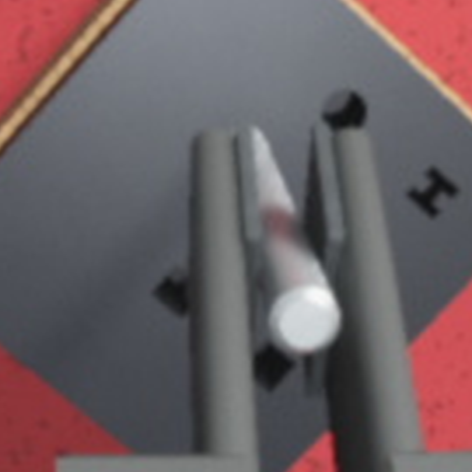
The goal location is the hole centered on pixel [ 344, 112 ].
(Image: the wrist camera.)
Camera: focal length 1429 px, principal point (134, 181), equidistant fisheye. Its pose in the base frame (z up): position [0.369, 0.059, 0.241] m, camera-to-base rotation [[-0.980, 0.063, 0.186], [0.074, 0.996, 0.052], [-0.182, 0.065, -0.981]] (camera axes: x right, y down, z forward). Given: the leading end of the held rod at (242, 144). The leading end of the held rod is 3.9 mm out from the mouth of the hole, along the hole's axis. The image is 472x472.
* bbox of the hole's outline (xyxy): [321, 89, 367, 135]
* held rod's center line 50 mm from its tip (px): (278, 247)
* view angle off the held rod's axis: 12°
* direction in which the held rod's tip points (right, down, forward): [0.00, -0.22, 0.97]
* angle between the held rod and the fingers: 29°
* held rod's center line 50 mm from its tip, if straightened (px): (277, 247)
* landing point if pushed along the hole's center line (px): (240, 138)
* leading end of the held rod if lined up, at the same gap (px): (348, 117)
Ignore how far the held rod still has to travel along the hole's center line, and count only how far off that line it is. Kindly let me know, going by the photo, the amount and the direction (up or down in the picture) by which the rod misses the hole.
Down, 3.6 mm
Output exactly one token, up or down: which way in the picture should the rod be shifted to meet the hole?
up
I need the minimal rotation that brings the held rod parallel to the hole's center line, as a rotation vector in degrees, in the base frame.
[0, 0, 0]
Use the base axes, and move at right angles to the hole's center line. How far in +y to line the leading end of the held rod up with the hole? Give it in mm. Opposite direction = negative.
-2.5
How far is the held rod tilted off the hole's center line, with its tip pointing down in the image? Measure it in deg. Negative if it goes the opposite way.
0
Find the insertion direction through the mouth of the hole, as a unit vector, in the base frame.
[0.16, -0.17, -0.97]
